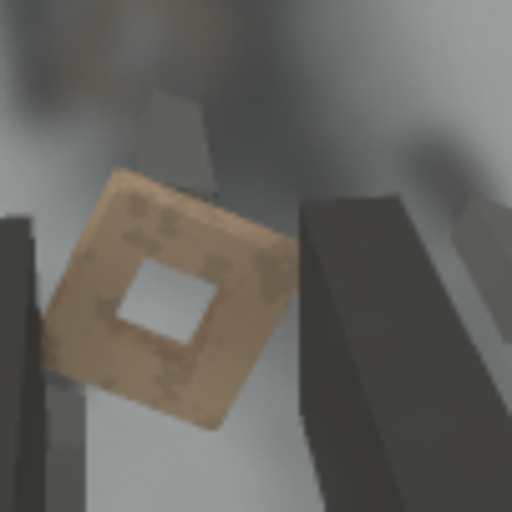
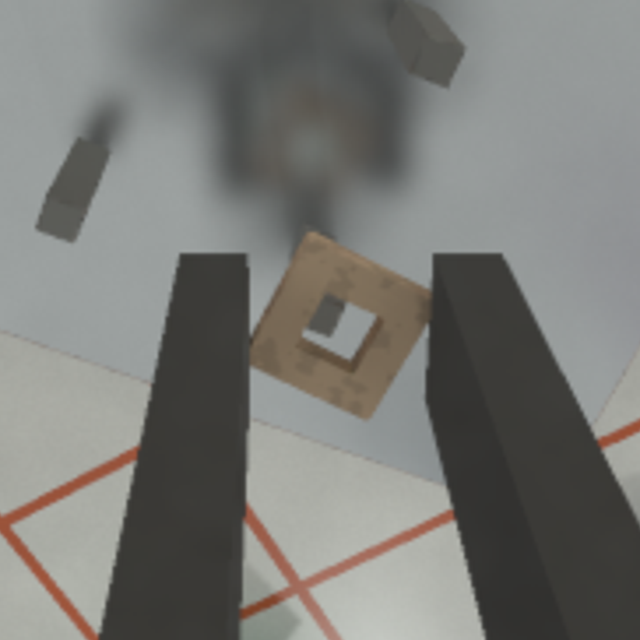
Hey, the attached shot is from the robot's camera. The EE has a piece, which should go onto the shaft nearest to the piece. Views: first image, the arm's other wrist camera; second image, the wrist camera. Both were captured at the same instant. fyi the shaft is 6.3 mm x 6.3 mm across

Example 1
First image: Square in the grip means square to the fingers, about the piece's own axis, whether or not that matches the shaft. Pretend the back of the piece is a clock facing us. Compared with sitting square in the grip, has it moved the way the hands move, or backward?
It has moved the way the hands move, 27°.
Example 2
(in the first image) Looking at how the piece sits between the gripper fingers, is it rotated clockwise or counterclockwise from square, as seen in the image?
Clockwise
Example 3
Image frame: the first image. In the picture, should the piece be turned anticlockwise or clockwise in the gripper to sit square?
anticlockwise
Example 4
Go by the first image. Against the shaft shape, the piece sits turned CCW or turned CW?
CW
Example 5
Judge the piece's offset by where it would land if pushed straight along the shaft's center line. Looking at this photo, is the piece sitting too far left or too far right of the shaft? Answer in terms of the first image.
It's sitting too far left.
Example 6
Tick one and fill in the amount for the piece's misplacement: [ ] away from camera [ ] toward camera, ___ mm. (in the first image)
Away from camera, 4 mm
